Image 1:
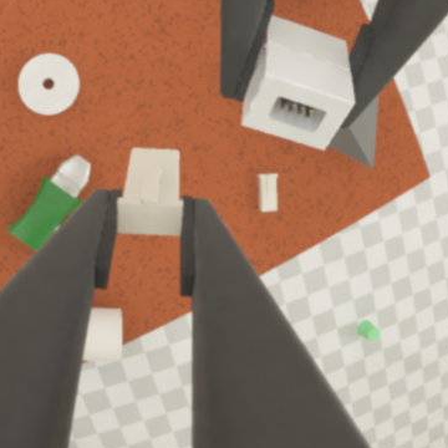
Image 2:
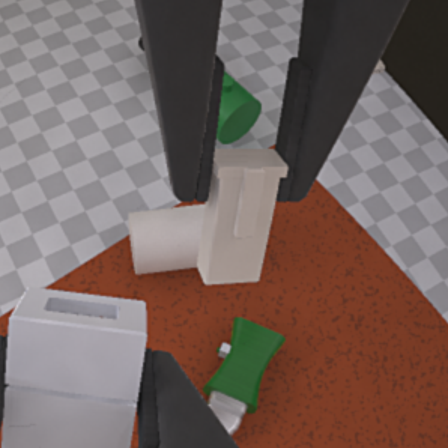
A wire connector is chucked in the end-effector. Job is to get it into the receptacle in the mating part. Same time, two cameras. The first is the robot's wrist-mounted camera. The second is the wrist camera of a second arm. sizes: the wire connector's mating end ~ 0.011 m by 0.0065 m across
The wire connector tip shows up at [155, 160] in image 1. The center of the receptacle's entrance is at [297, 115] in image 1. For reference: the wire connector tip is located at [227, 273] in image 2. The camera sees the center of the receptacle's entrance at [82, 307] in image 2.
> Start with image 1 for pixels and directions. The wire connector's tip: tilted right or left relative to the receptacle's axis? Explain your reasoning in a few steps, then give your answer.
Tip at [155, 160]
20 mm back along its center line: [150, 206]
If it were straight, that would be at [137, 229]
The difference has a component of 12.5 px right
At about 4.79 px/mm, that's 12.5 / 4.79 = 2.6 mm
Its tail end leans asin(2.6 / 20) = 7° that way, so its tip points left
Answer: left

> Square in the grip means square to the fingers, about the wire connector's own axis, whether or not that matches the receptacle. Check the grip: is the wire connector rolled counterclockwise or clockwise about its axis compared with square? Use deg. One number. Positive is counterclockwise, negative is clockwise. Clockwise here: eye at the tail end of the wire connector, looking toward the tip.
+3

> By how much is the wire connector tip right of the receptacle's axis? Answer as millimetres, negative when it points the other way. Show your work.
Tip at [155, 160], receptacle at [297, 115]
Gap along the axis ≈ 2.3 mm
Pushed straight in, it lands at [156, 153]
Its miss has a component of 133.9 px left
Scale that way ≈ 4.47 px/mm
Offset = 133.9 / 4.47 = 30.0 mm
Answer: -30.0

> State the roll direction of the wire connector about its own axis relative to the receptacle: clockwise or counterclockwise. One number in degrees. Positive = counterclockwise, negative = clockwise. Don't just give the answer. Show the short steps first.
Across its tip, its midline runs from [131, 159] to [178, 161]
Matched to the receptacle, that would run from [132, 155] to [177, 166]
So it's rolled about 13° counterclockwise
Answer: +13

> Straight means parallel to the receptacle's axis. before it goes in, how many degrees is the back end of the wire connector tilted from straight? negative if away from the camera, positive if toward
+21°

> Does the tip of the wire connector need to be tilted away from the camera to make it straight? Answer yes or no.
no

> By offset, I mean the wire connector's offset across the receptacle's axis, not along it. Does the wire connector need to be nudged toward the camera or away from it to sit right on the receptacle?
Toward it

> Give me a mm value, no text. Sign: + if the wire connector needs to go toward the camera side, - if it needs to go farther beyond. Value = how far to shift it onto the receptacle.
18.3
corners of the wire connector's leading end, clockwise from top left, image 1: [131, 147], [179, 149], [177, 173], [131, 171]
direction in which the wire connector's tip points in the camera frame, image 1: [0.01, -0.47, 0.88]
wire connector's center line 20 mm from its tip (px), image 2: [243, 181]
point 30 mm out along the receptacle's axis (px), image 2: [104, 111]
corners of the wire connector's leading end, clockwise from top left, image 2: [195, 265], [249, 262], [259, 282], [204, 285]
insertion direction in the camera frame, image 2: [-0.11, 0.95, 0.31]
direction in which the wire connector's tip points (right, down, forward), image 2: [-0.02, 0.78, 0.63]
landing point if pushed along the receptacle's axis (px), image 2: [225, 285]
